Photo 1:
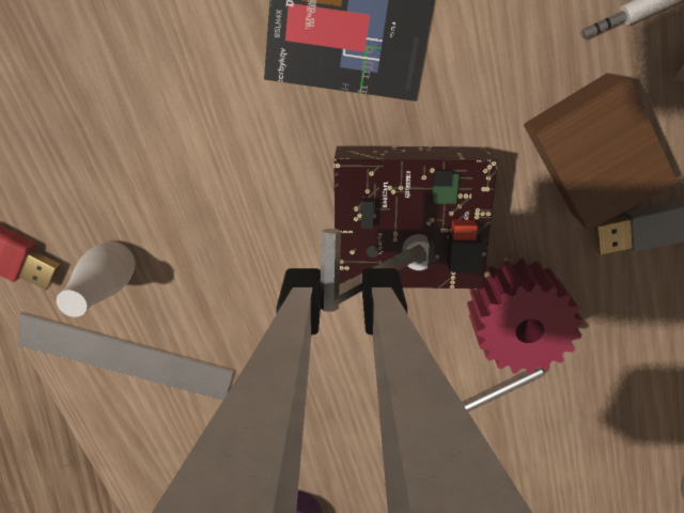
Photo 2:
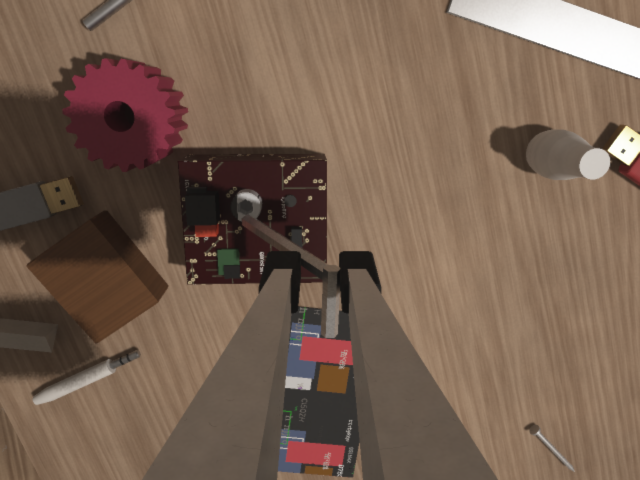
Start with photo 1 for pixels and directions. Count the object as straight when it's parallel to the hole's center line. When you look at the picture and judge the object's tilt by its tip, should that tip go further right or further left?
The tip should go further left.
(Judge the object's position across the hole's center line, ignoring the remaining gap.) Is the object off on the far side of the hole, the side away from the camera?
No
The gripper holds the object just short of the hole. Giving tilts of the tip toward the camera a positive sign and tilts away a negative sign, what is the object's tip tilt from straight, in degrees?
-15°
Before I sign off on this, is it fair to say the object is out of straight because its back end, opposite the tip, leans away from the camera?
No
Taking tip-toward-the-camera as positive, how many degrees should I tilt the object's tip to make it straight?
15 degrees
